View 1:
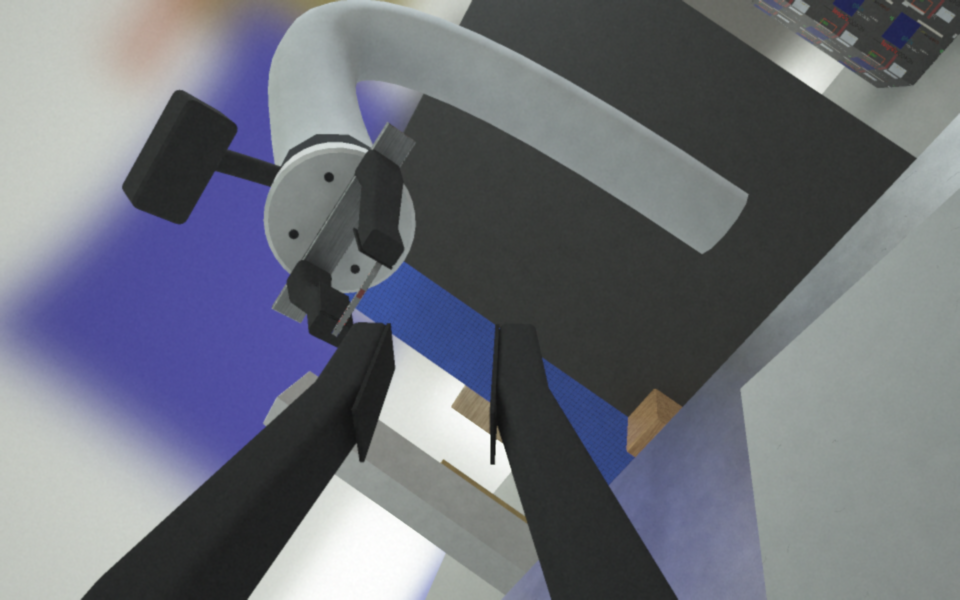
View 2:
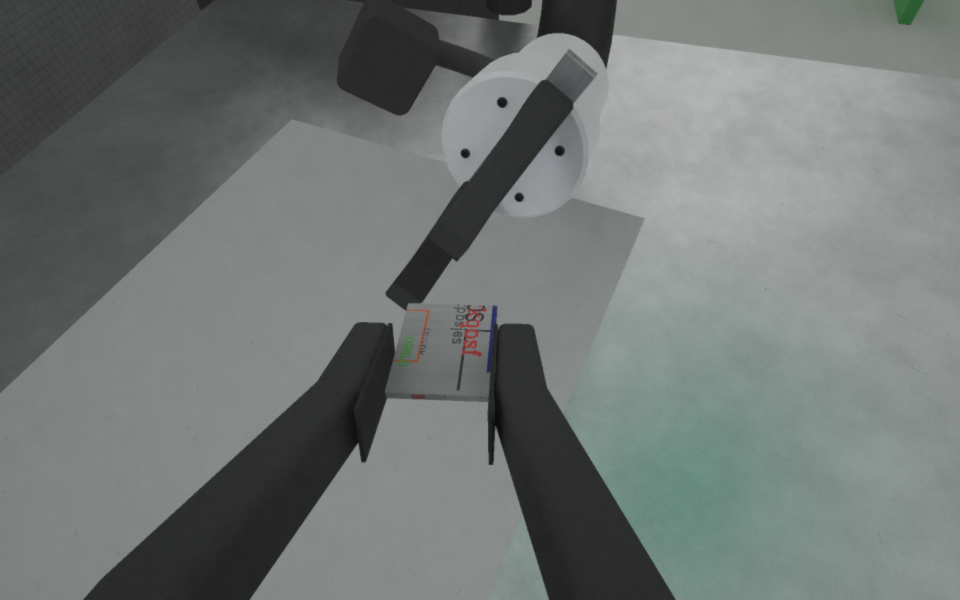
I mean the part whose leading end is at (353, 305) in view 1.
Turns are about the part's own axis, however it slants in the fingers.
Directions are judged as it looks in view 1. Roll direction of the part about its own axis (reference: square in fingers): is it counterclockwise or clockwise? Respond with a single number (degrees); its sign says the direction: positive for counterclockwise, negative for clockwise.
0
